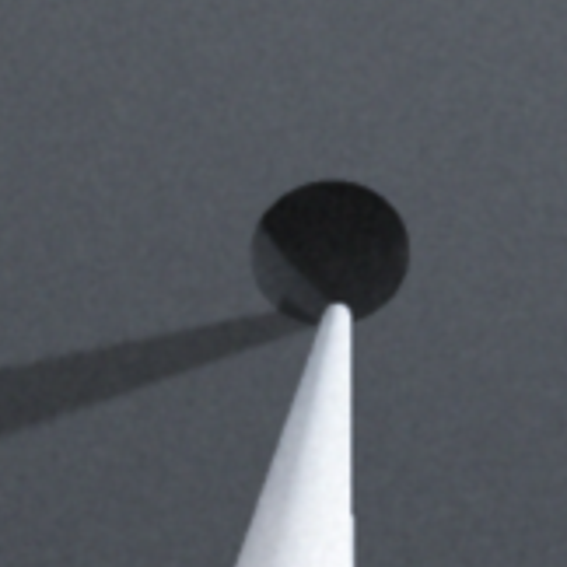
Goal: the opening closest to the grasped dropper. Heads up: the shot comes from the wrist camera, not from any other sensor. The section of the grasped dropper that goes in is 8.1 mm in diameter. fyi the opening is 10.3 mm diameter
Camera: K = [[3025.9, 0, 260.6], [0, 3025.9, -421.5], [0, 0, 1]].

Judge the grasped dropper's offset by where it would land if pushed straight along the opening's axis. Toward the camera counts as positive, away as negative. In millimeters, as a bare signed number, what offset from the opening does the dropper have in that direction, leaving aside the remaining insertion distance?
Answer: -3.8
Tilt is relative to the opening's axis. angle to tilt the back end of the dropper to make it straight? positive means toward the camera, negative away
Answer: -3°
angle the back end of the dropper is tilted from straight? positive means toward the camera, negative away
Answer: +3°
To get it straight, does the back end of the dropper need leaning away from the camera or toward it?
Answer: Away from the camera
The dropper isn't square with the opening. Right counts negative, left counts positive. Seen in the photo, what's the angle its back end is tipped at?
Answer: 8°
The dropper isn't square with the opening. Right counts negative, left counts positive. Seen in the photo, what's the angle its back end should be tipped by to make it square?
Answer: -8°
